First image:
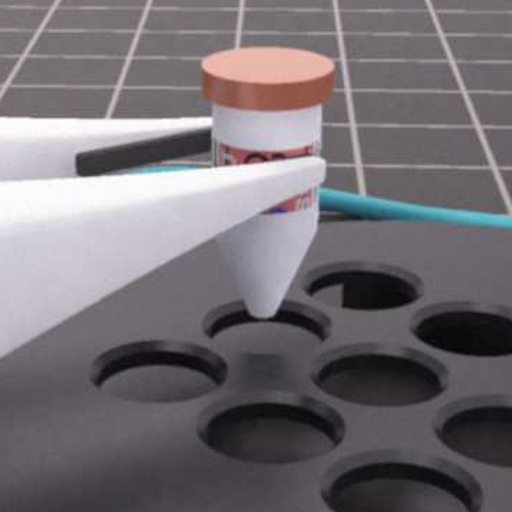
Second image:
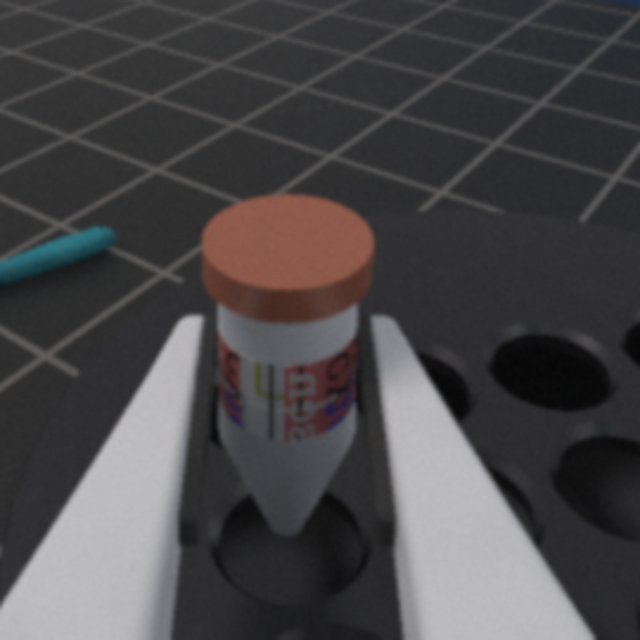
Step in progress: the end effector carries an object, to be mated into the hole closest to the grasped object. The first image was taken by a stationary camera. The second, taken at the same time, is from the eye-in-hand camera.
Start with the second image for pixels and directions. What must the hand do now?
It's lined up and straight, so slide it straight in.
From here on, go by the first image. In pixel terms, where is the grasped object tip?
(262, 312)
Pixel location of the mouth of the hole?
(267, 325)
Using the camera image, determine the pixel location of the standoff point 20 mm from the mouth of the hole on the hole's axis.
(268, 238)
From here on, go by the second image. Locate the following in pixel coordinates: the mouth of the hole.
(290, 531)
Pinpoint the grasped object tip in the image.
(286, 522)
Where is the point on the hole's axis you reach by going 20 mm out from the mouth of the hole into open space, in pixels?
(290, 434)
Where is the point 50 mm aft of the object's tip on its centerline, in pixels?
(287, 262)
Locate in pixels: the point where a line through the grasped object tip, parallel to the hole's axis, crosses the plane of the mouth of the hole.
(286, 535)
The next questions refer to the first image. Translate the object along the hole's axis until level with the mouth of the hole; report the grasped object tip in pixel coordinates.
(262, 324)
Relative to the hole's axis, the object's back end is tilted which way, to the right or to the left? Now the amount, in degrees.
0°
